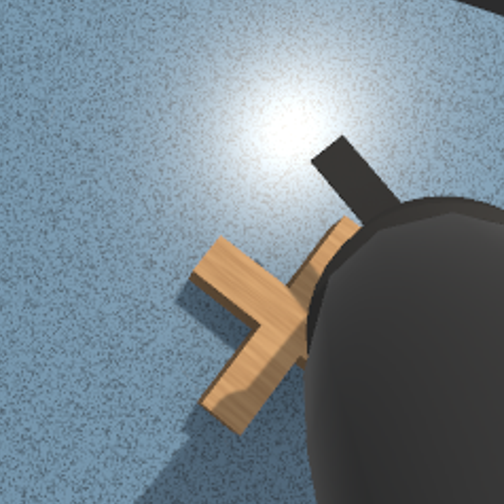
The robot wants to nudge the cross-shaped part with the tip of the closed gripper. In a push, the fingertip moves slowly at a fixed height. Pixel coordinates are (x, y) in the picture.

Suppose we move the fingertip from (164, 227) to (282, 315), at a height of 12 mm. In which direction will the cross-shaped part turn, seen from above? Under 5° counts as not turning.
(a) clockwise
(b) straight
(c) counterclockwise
b
